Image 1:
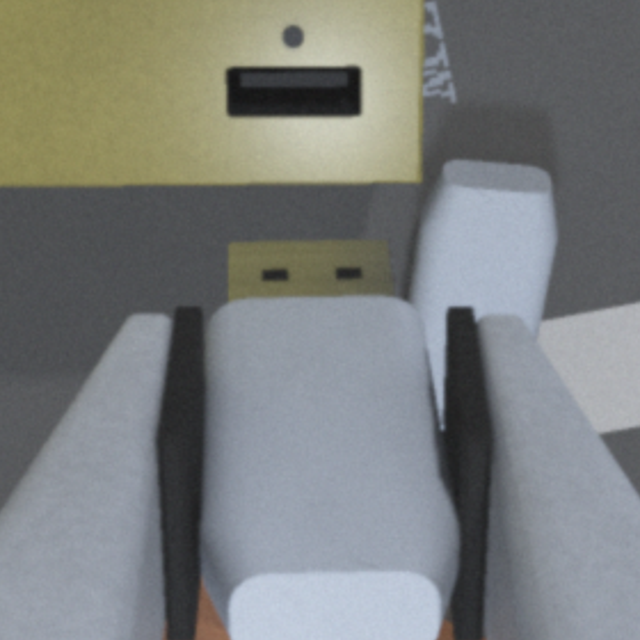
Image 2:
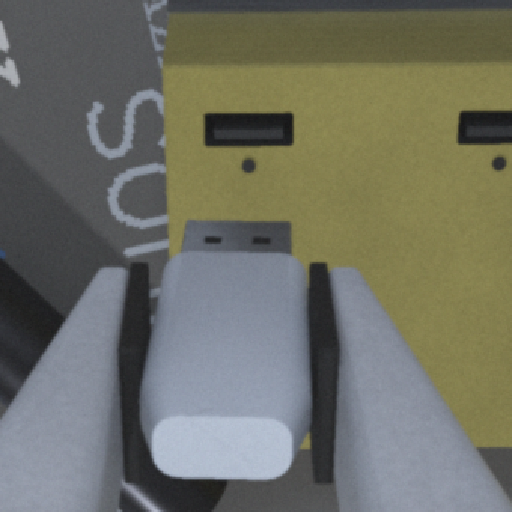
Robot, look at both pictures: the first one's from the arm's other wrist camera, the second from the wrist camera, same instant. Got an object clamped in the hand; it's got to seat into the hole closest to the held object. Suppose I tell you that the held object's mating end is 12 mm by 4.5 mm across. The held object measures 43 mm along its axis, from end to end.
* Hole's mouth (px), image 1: (294,92)
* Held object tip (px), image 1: (309,266)
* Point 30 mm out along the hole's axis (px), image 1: (289,228)
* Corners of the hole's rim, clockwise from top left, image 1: (225,66), (362,65), (362,117), (226,118)
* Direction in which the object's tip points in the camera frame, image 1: [-0.04, -0.53, 0.85]
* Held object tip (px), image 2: (238,238)
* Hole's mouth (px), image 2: (248,129)
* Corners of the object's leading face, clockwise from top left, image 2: (185,219), (291,220), (290,257), (186,255)
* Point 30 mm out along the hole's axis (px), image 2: (252,221)
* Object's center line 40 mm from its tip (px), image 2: (223,426)
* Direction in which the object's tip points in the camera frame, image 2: [0.04, -0.49, 0.87]
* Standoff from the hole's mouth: 35.7 mm
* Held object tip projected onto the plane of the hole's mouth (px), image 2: (237,126)
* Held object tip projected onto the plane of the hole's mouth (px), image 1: (312,97)

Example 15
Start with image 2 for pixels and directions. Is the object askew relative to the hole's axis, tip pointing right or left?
Right

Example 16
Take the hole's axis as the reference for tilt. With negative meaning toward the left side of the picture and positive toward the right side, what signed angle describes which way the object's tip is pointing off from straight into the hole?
+2°

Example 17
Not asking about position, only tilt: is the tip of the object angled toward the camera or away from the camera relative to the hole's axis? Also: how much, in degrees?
Away, 2 degrees

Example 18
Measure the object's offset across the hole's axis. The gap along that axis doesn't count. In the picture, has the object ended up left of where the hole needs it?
Yes

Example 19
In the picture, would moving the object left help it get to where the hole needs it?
No

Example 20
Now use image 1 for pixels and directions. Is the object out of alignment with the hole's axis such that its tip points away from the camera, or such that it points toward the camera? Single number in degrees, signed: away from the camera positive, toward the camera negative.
-1

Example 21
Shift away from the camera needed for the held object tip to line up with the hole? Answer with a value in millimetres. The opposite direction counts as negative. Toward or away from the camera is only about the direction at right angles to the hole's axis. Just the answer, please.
-0.4

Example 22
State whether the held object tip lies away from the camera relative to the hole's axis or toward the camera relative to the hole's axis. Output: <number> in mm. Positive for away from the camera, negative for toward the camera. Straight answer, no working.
0.4
